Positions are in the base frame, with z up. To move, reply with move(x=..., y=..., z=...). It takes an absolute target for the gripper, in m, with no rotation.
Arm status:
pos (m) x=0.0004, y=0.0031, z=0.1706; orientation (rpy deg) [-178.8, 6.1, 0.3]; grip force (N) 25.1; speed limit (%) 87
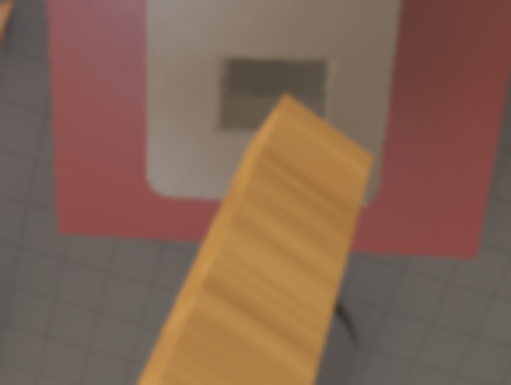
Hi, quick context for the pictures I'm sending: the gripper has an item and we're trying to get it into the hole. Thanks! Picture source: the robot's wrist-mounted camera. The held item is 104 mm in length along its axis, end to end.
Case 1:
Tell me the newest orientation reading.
[-178.8, 6.1, 0.3]
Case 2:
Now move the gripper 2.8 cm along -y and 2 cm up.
move(x=0.0004, y=-0.0249, z=0.1906)
